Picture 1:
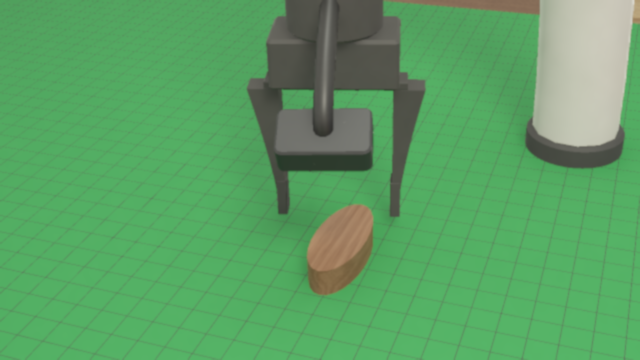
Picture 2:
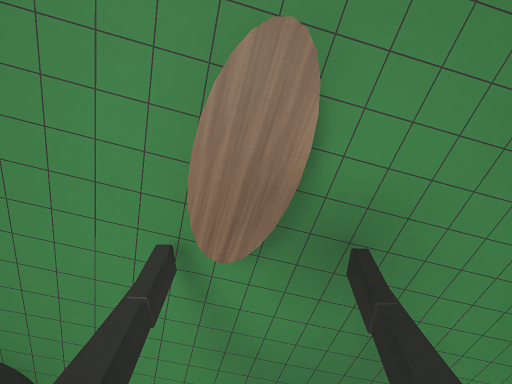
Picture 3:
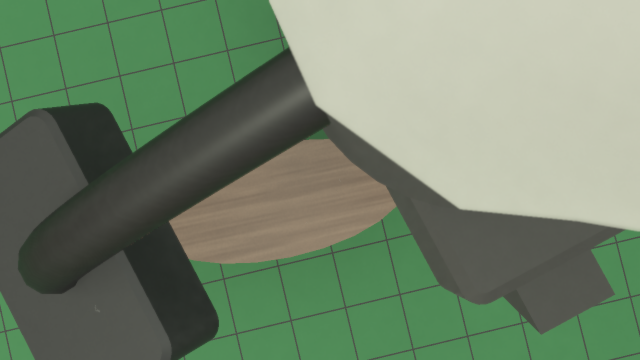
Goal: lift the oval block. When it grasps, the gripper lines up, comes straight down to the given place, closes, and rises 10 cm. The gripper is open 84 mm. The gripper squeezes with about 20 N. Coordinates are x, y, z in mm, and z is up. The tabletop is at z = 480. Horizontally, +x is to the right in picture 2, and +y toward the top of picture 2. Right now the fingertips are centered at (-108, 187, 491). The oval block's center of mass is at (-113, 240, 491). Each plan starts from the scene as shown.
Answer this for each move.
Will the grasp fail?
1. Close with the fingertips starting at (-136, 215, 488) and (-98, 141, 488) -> Yes.
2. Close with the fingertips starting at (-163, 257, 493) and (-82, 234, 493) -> No.
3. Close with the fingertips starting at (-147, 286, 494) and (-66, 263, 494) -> No.
